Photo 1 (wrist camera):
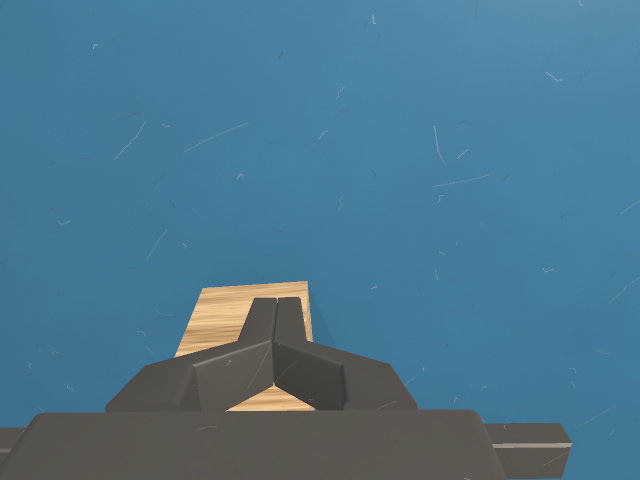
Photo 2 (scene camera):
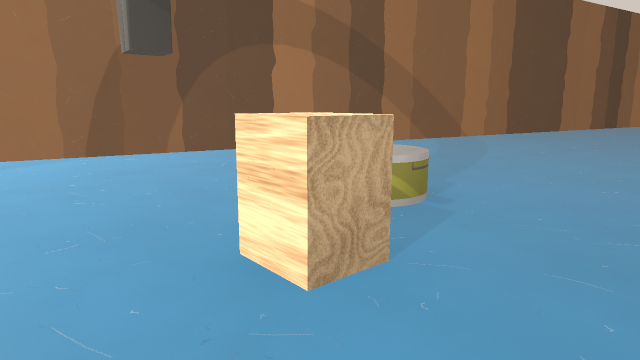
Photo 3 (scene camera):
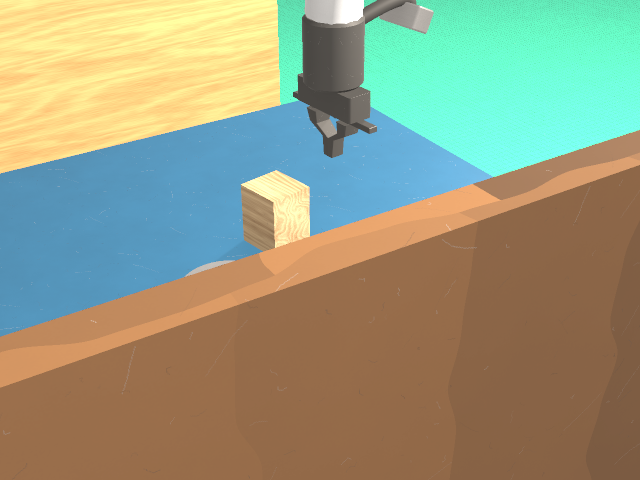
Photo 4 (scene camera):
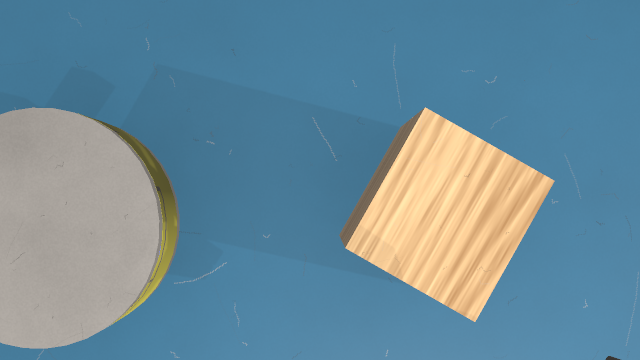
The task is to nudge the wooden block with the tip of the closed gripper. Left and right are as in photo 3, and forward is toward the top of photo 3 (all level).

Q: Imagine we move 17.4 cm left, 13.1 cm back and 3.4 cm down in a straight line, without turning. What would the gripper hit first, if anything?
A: Nothing
